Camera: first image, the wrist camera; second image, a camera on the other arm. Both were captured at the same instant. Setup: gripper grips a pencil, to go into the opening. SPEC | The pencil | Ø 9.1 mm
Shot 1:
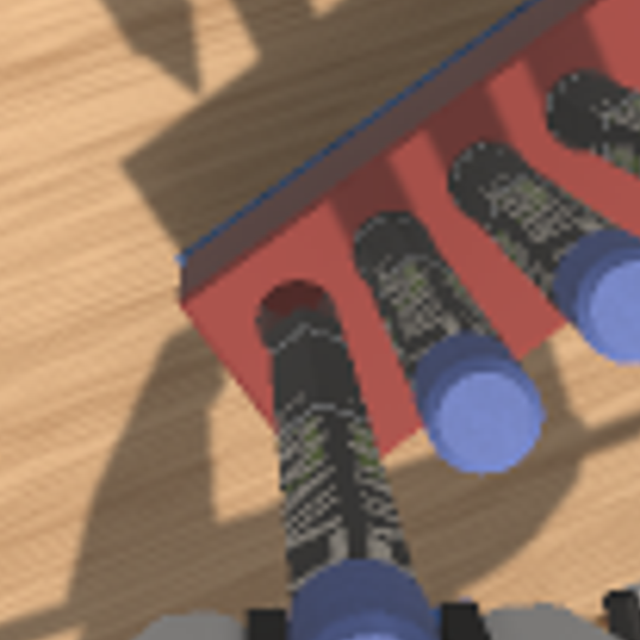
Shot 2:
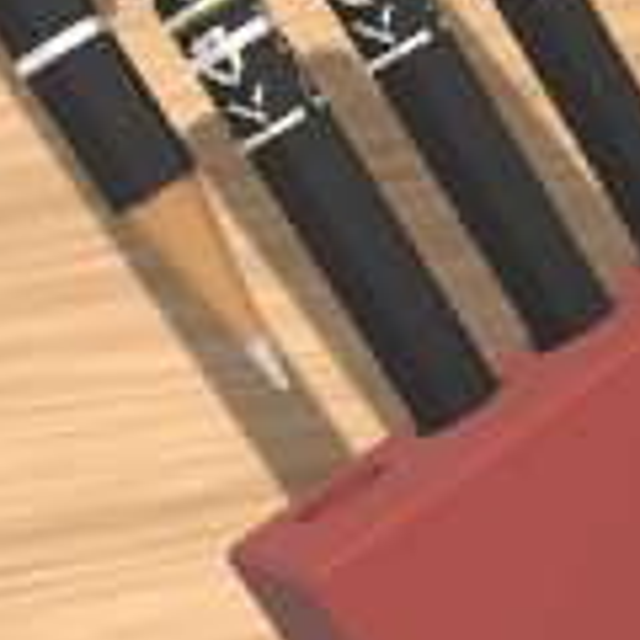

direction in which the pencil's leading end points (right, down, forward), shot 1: [-0.04, -0.14, 0.99]
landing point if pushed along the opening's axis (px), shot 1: [299, 303]
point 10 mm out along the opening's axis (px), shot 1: [300, 334]
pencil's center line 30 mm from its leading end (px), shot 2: [102, 105]
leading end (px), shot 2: [285, 388]
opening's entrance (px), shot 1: [297, 321]
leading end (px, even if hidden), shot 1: [301, 317]
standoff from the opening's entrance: 10.7 mm
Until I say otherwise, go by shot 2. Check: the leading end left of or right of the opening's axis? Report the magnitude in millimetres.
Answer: right, 1.0 mm
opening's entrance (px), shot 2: [340, 493]
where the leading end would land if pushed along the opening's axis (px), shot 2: [347, 484]
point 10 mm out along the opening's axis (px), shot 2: [281, 403]
